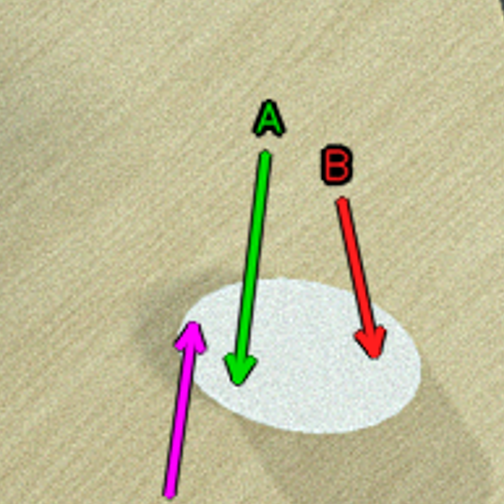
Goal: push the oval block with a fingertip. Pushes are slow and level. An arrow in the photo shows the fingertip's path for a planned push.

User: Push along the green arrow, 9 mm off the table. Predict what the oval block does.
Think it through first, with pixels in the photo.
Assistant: The push goes from (265, 155) to (238, 379).
In the photo, it goes mostly down.
The center of mass is at (304, 354).
The push's line passes left of the center of mass.
Pushing down, left of the center of mass, turns it counterclockwise.
Answer: It slides, and turns counterclockwise by about 45° (seen from above).
